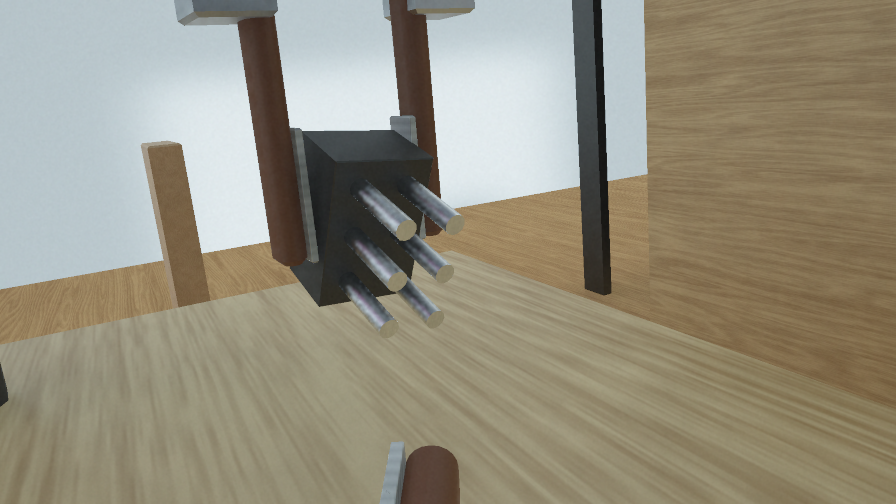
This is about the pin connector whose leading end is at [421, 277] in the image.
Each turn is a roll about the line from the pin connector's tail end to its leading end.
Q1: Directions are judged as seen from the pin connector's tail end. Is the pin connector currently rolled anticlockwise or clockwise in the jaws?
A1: Anticlockwise
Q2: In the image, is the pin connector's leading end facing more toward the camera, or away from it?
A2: Toward
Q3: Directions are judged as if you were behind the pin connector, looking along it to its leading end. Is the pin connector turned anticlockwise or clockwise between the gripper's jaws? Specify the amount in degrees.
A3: 6° anticlockwise
